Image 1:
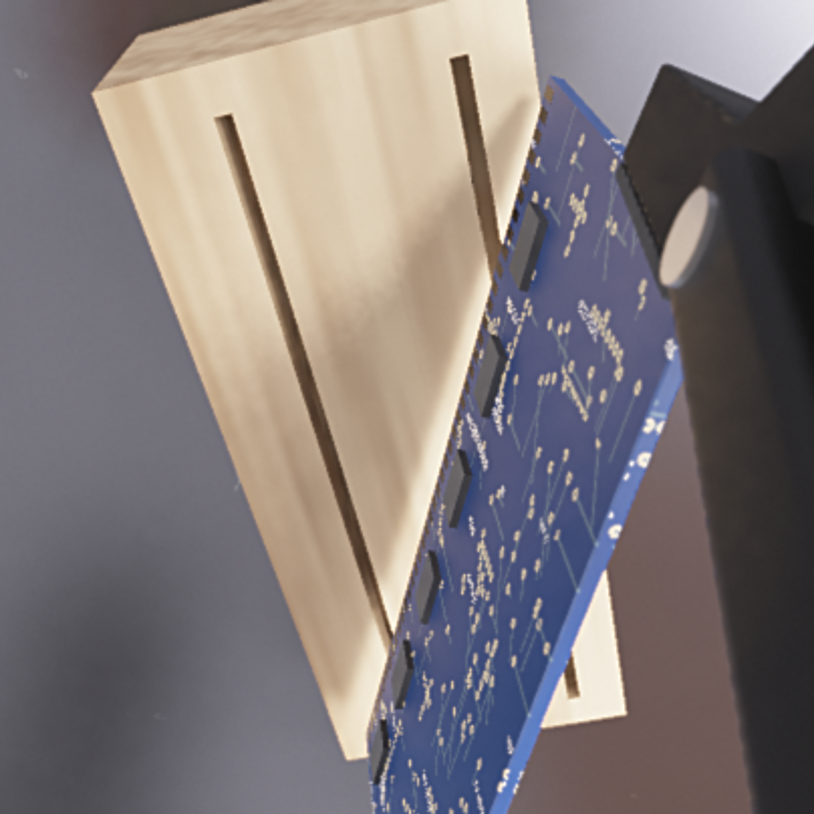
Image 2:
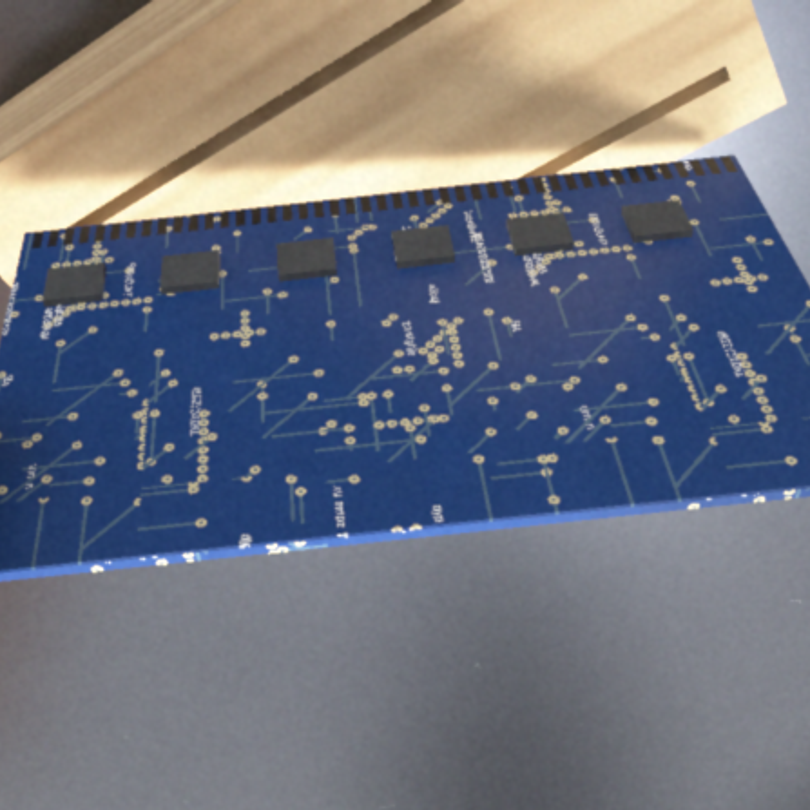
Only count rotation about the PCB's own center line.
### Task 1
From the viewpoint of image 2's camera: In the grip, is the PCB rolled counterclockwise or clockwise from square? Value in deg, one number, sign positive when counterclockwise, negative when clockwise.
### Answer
5
